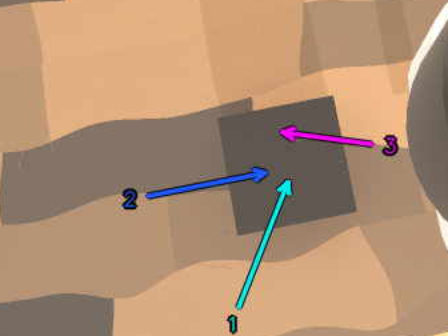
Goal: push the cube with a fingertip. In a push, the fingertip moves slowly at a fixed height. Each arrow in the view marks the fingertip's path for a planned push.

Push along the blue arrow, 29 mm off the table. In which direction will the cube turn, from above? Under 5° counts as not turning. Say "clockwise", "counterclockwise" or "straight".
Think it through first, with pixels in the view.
The push goes from [148, 196] to [265, 172].
In the view, it goes mostly right.
The center of mass is at [290, 168].
The push's line passes through the center of mass.
Pushing right, through the center of mass, slides it with almost no turn.
Answer: straight
